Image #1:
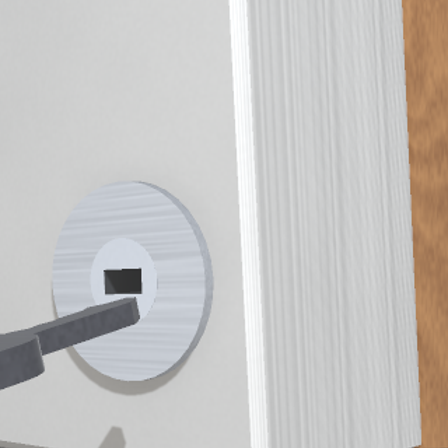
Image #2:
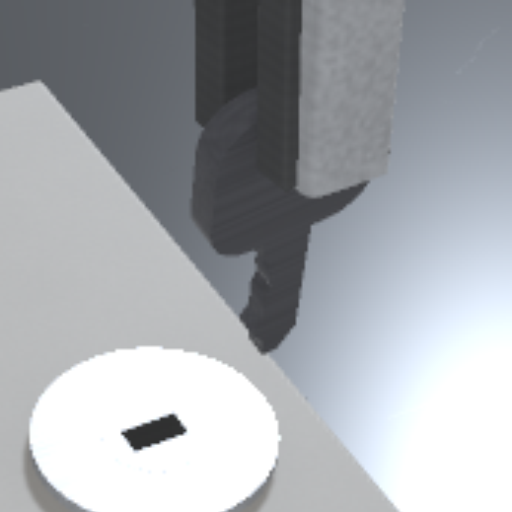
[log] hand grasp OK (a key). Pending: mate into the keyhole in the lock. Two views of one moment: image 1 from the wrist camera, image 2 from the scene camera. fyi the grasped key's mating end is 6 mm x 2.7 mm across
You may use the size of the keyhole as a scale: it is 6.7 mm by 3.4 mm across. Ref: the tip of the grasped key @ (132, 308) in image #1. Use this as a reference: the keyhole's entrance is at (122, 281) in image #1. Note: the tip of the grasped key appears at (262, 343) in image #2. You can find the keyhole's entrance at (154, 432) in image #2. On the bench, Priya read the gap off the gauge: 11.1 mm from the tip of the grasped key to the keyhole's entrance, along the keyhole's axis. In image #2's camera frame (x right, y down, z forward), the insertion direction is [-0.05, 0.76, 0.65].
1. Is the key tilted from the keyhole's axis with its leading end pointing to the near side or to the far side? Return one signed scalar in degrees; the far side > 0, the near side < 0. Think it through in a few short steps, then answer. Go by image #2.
If it were straight, the key would be seen about 48° from end-on
It's seen about 38° from end-on
Its rear end leans 48 - 38 = 10° to the near side, so its leading end points to the far side
Answer: 10
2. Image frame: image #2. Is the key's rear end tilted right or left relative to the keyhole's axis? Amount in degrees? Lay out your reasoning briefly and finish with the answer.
Leading end at (262, 343)
20 mm back along its center line: (279, 223)
If it were straight, that would be at (275, 198)
The difference has a component of 5.0 px right
At about 9.89 px/mm, that's 5.0 / 9.89 = 0.5 mm
Its rear end leans asin(0.5 / 20) = 1° that way, so its leading end points left
Answer: right, 1°
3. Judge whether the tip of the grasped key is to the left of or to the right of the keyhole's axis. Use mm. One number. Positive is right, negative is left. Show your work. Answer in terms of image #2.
Leading end at (262, 343), keyhole at (154, 432)
Gap along the axis ≈ 11.1 mm
Pushed straight in, it lands at (256, 417)
Its miss has a component of 100.2 px right
Scale that way ≈ 9.05 px/mm
Offset = 100.2 / 9.05 = 11.1 mm
Answer: 11.1
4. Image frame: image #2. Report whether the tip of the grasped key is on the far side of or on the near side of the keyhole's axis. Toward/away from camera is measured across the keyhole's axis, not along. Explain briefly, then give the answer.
Image #2: leading end at (262, 343), keyhole at (154, 432)
Image #1: leading end at (132, 308), keyhole at (122, 281)
Let g be the gap along the axis, d the offset away from image #2's camera, and s the offset to the right in image #2
s ≈ 11.1 mm
In image #2 it looks 10.1 mm out along the axis: 0.71 g + 0.7 d - 0.02 s = 10.1
In image #1 it looks -0.9 mm out along the axis: 0.67 g - 0.42 d - 0.62 s = -0.9
Solving: g = 11.1 mm, d = 3.5 mm
Answer: far side
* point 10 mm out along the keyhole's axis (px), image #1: (71, 285)
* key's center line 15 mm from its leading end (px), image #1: (40, 338)
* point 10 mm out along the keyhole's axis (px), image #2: (157, 365)
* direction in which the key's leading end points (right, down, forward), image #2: [-0.07, 0.63, 0.77]
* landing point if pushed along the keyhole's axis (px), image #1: (190, 302)
